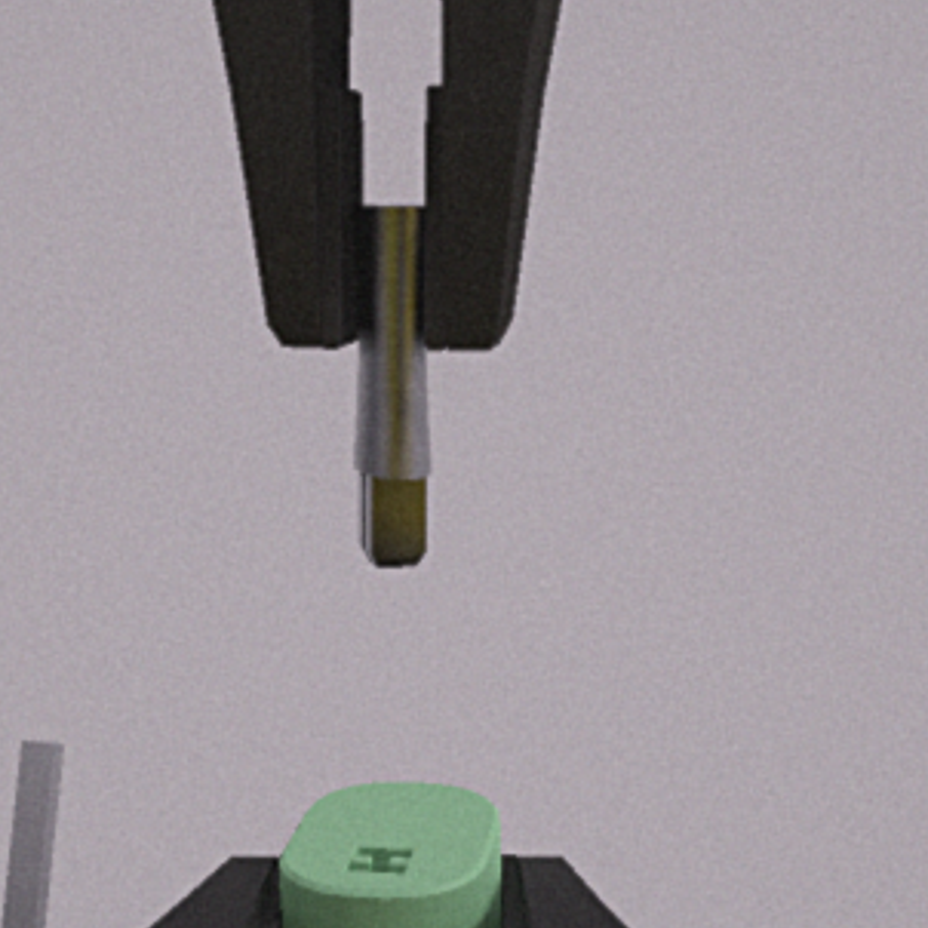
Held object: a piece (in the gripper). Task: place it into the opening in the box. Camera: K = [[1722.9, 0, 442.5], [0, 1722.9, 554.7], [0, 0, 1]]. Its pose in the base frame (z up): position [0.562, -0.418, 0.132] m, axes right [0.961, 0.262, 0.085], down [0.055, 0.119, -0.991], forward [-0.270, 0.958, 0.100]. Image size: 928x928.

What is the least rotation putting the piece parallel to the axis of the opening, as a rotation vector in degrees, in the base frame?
[3, 0, 0]
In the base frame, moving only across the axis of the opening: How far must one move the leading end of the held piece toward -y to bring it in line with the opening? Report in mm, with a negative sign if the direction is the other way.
1
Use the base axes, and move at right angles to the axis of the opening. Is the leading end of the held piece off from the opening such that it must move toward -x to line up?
yes
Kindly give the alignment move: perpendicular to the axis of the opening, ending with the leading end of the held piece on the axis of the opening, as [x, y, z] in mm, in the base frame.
[-1.2, -1.3, -0.5]
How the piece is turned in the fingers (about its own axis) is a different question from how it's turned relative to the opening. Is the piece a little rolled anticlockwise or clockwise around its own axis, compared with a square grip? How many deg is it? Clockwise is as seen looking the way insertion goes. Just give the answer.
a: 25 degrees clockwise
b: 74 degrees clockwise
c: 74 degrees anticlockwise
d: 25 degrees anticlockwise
d
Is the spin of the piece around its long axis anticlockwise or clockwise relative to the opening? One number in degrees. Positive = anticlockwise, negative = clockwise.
25
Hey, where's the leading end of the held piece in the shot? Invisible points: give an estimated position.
(392, 563)
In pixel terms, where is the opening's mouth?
(380, 858)
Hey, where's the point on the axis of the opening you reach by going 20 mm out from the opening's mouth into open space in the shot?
(373, 627)
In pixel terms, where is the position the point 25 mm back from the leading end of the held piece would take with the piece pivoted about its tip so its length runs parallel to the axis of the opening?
(384, 244)
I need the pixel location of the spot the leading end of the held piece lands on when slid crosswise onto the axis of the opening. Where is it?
(372, 567)
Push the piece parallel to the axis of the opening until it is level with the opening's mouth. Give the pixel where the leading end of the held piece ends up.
(399, 853)
